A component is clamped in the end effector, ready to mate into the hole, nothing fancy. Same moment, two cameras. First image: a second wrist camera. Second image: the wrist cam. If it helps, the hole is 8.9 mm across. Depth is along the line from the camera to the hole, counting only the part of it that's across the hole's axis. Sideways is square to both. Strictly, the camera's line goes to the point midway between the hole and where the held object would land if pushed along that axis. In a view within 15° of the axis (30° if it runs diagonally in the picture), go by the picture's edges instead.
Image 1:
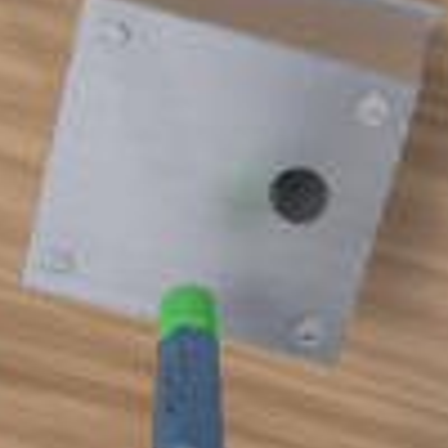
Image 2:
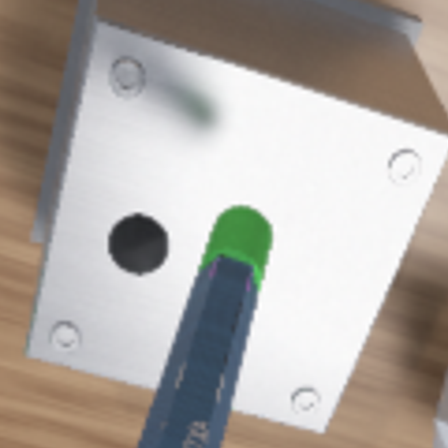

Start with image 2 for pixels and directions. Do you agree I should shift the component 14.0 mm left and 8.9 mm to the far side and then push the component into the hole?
Not yet. Swing the component's tail end 11 deg right, pivoting on its leading end. Then make that move, and push it straight in.
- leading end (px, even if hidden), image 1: (188, 308)
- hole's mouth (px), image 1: (299, 195)
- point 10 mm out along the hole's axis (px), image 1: (291, 220)
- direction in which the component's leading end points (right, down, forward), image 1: [-0.19, -0.23, 0.95]
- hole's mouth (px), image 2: (138, 245)
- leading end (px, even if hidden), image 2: (243, 232)
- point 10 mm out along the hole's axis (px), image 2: (137, 277)
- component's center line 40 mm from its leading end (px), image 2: (189, 415)
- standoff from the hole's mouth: 18.3 mm
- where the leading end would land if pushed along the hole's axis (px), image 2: (236, 175)
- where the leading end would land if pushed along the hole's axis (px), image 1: (210, 255)
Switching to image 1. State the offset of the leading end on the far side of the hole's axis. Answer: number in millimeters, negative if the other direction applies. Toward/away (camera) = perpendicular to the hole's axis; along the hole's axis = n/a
13.8
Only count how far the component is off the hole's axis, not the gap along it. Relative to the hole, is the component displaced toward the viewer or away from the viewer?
Away from the viewer
